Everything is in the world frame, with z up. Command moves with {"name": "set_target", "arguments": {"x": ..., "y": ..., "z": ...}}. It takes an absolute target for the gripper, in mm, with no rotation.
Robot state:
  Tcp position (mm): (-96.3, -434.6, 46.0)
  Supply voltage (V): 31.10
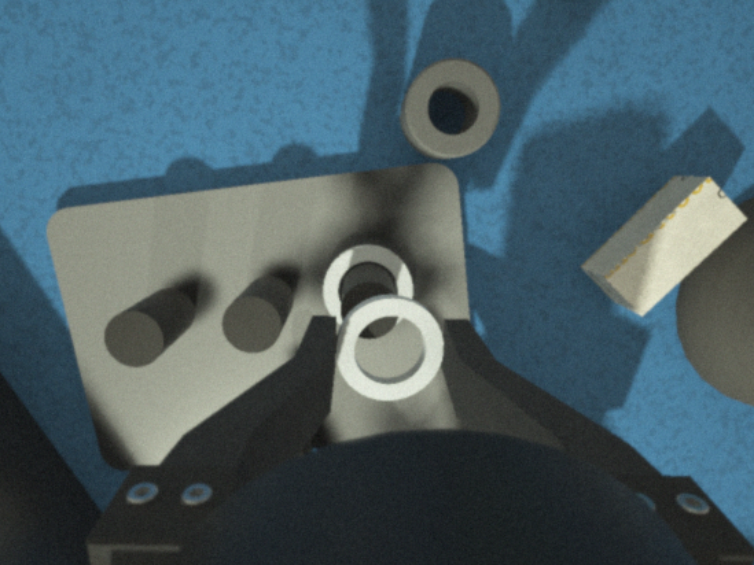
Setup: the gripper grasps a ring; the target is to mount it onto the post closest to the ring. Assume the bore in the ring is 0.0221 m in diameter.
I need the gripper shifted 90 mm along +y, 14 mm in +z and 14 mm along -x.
{"name": "set_target", "arguments": {"x": -110.3, "y": -344.6, "z": 60.0}}
